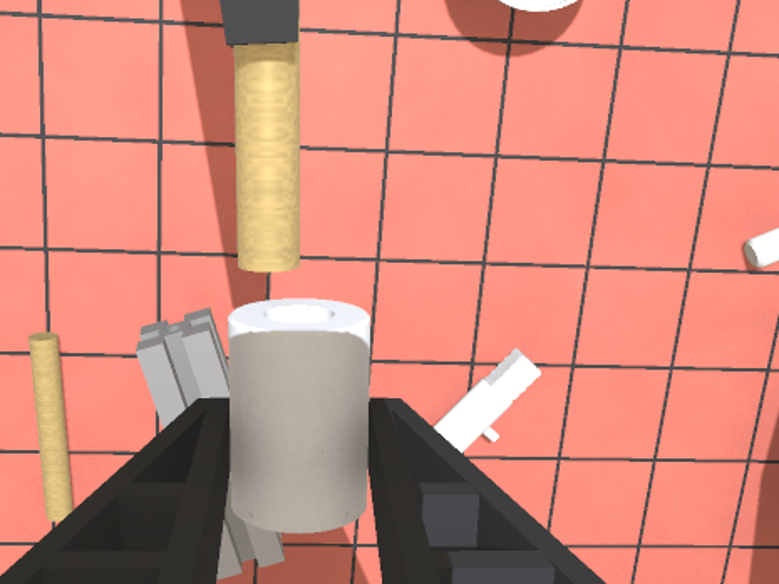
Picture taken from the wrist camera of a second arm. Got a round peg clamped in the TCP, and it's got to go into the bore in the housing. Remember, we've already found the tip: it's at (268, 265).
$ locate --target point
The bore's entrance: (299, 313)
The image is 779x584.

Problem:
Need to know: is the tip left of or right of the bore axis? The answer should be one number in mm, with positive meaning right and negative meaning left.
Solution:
-3.6
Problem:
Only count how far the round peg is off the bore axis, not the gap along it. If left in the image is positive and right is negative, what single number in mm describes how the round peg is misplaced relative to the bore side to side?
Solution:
+3.6 mm
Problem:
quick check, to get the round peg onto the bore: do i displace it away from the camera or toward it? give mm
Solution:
toward the camera, 8.1 mm
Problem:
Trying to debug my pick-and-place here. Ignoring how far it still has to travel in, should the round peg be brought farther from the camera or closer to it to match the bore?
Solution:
Closer
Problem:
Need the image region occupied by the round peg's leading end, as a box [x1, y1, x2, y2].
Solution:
[237, 259, 299, 272]
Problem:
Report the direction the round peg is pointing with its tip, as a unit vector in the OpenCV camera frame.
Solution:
[0.00, 0.97, 0.26]
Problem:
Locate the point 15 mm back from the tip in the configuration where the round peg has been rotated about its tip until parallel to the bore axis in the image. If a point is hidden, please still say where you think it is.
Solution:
(267, 143)
